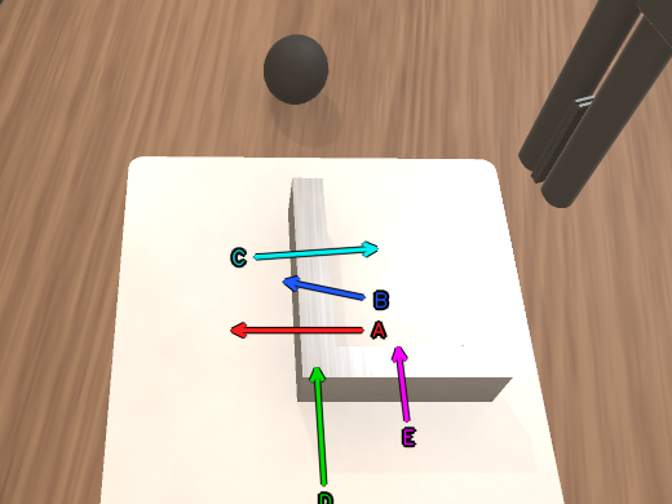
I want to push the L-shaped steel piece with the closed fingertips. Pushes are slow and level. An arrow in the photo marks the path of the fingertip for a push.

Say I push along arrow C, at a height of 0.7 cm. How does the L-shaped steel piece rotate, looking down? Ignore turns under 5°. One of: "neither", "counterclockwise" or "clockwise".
clockwise

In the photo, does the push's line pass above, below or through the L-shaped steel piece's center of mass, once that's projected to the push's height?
Above it

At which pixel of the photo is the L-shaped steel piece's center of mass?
[352, 321]

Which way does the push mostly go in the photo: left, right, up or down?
right

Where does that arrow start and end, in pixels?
From [256, 257] to [375, 248]
